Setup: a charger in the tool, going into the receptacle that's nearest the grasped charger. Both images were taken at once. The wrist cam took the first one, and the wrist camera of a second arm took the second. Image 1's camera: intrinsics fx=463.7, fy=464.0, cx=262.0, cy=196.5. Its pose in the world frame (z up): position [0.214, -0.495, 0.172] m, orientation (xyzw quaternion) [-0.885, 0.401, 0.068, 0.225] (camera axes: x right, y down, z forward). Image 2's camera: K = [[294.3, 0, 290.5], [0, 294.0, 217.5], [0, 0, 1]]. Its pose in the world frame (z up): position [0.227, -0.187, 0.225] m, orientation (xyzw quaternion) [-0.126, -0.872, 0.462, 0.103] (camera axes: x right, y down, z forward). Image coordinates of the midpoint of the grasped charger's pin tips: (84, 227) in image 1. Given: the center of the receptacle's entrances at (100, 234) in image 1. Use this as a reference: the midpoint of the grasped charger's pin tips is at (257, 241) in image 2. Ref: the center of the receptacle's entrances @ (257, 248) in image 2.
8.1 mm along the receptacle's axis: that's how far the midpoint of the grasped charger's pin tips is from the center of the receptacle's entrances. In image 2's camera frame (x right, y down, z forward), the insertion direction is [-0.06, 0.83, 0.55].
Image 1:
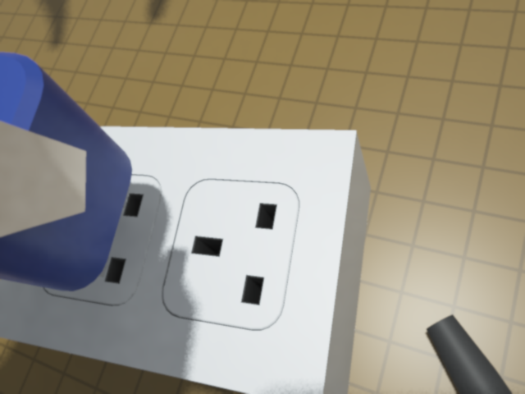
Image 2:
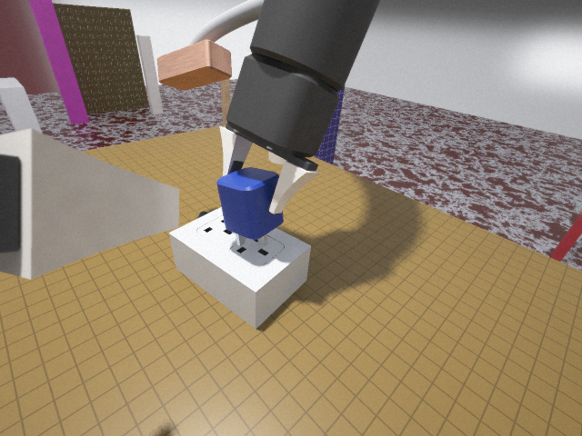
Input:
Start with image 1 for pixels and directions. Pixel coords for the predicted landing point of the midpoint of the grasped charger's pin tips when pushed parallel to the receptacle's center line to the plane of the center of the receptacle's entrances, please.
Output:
(100, 234)
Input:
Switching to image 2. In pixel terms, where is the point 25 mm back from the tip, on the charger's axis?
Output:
(253, 217)
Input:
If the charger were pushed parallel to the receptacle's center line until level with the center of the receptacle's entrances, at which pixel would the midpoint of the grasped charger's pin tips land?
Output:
(257, 248)
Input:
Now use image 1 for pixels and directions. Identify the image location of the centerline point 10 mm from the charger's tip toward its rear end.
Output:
(67, 218)
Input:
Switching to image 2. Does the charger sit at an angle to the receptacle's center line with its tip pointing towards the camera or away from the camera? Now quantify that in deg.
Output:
6 deg towards
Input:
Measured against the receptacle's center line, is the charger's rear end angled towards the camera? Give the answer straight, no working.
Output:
No
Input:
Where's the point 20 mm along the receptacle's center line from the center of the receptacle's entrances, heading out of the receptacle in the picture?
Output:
(257, 231)
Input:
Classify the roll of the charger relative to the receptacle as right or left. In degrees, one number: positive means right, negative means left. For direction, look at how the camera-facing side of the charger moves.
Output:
-1
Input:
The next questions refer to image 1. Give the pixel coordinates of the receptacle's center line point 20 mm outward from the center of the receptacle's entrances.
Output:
(59, 215)
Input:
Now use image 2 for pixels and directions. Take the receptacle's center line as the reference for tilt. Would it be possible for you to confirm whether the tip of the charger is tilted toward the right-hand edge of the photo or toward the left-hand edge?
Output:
It is tilted toward the right-hand edge.
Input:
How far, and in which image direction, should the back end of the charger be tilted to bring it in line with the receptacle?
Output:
7° to the right
